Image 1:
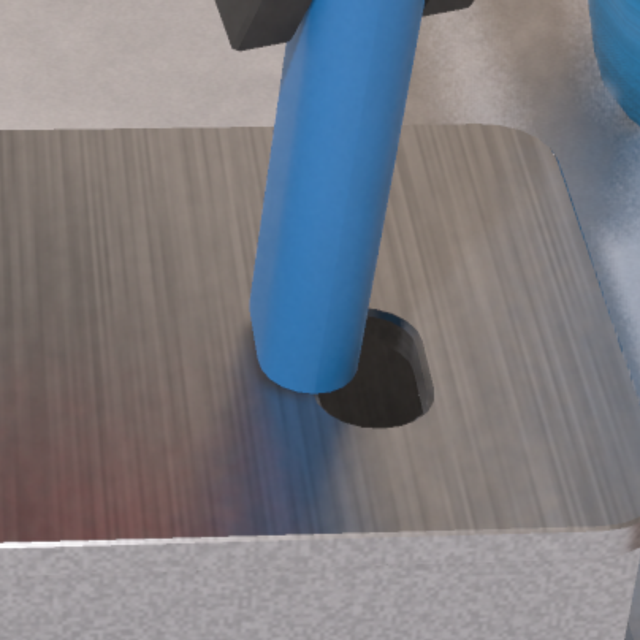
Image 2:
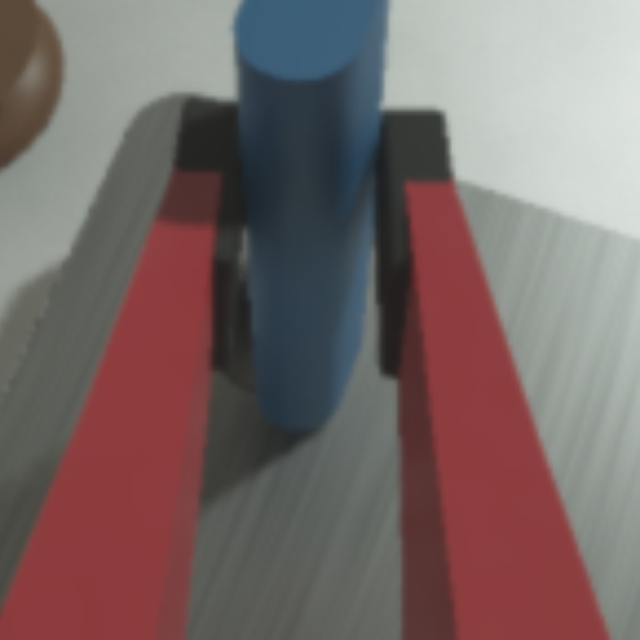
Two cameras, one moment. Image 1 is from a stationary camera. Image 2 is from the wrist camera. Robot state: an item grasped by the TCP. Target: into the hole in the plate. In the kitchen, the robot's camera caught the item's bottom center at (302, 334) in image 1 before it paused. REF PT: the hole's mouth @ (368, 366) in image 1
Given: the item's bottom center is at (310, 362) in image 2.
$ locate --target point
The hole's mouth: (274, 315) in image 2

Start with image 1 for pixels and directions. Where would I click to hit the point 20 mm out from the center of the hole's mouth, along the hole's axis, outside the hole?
(381, 222)
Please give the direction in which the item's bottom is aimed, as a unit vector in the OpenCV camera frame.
[-0.10, 0.72, 0.69]
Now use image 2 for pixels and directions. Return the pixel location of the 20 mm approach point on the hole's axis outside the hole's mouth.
(275, 259)
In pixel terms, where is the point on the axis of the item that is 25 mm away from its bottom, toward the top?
(311, 277)
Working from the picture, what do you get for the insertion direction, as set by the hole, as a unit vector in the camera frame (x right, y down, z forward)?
[0.05, 0.44, 0.90]
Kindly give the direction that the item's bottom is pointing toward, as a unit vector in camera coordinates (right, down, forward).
[0.07, 0.52, 0.85]
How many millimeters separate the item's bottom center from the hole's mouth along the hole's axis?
1.0 mm
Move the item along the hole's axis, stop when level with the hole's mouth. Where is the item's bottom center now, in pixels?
(310, 365)
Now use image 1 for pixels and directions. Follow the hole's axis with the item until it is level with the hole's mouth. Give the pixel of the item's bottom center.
(302, 341)
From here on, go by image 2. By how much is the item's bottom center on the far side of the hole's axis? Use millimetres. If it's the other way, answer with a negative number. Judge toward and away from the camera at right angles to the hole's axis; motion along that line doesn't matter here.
-6.9
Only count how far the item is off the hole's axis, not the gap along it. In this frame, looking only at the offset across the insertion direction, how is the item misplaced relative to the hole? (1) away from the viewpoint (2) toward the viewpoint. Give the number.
2
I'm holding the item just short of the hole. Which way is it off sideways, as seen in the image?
Right.
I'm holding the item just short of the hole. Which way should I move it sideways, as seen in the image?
Left.
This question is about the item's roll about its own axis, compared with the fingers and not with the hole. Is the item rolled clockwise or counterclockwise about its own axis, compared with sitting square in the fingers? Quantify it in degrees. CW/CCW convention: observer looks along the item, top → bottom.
17 degrees clockwise
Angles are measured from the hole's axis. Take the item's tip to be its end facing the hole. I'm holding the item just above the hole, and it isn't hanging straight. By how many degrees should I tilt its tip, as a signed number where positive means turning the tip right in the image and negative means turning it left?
-2°
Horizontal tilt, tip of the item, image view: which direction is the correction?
Left
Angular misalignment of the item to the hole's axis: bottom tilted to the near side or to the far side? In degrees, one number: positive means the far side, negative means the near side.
-5
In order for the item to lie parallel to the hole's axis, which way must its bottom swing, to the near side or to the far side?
far side
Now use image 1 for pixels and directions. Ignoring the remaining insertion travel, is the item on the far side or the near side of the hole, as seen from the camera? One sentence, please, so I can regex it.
It is on the far side.
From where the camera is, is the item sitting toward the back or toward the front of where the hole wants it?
back
